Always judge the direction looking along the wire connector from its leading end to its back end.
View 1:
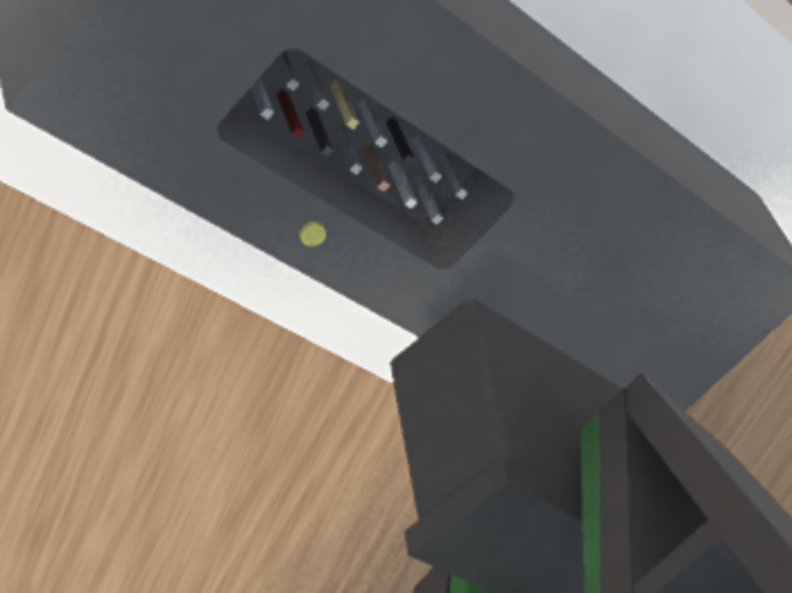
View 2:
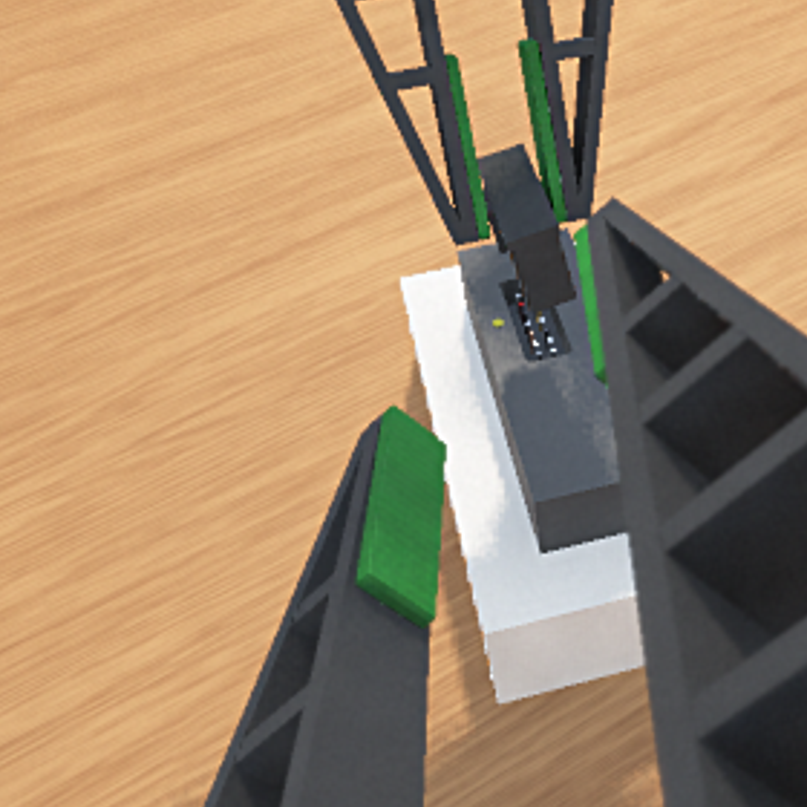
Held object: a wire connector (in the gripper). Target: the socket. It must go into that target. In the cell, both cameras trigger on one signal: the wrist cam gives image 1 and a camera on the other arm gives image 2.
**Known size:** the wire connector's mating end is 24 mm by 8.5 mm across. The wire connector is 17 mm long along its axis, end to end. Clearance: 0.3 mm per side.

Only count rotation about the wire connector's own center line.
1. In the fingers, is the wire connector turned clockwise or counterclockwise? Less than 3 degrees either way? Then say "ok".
ok
